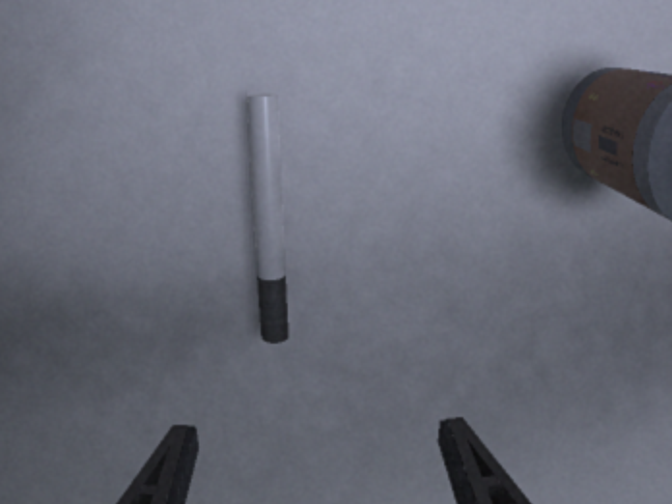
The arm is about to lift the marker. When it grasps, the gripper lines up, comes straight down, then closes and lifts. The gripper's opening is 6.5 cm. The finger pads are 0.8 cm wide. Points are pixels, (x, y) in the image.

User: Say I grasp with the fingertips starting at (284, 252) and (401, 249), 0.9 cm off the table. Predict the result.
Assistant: A finger hits the marker on the way in.
